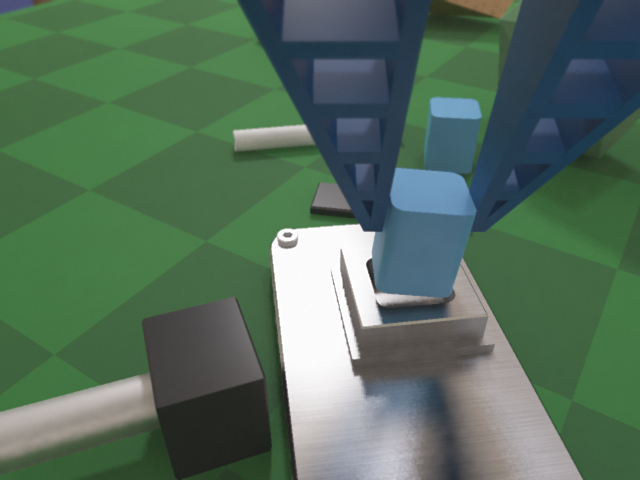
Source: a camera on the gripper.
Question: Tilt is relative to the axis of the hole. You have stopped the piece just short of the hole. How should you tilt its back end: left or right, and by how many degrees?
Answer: Left, 5°
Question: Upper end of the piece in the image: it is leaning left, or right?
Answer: right
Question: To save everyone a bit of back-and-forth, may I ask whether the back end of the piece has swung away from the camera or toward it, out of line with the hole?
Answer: Away
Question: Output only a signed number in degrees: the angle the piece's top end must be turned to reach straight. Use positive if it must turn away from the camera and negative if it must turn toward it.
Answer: -2
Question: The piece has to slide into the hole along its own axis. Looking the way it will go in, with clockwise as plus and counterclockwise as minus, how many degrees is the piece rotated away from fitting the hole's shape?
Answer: +8°
